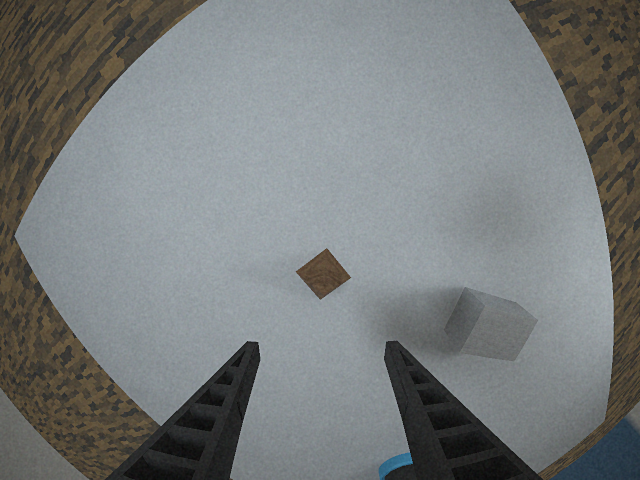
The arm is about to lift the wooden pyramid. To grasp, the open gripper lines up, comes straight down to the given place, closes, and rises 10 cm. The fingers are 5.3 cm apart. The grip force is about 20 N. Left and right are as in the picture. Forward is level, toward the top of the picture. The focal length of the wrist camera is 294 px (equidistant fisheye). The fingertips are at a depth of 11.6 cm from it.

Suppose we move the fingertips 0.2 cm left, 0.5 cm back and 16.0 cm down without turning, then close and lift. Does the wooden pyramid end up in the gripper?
No.

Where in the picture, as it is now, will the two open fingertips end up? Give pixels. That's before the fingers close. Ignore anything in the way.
(290, 251) and (347, 251)

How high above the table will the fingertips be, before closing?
0.6 cm
